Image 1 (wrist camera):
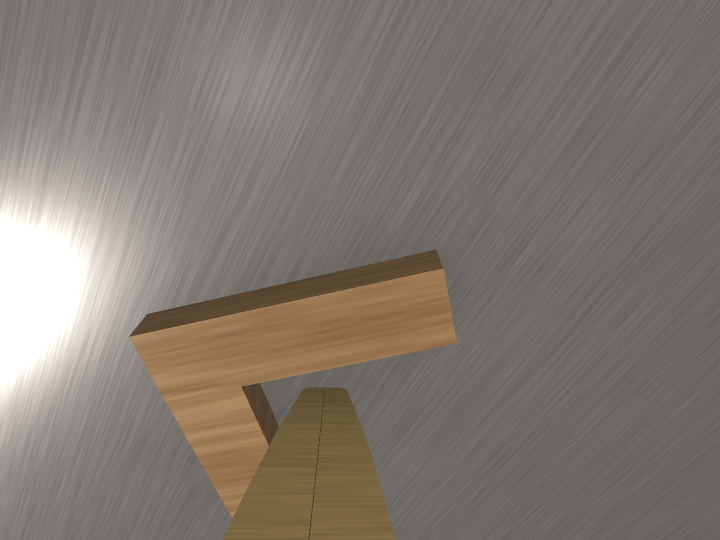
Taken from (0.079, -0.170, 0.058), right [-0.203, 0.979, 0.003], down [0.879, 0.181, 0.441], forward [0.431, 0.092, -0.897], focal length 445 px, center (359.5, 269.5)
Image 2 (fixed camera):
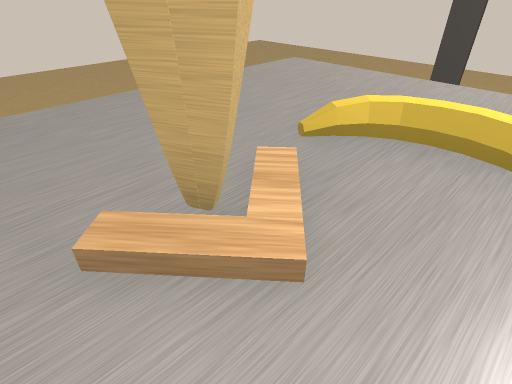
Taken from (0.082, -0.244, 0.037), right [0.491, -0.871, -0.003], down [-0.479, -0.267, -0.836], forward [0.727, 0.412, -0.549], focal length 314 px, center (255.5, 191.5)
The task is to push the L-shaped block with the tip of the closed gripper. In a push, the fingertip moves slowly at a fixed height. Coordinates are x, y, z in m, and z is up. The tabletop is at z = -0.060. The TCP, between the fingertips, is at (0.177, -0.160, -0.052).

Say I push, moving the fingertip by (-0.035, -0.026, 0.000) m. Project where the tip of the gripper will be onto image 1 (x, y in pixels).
(254, 284)

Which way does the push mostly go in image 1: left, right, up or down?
up

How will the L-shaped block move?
It slides, and turns counterclockwise by about 15° (seen from above).
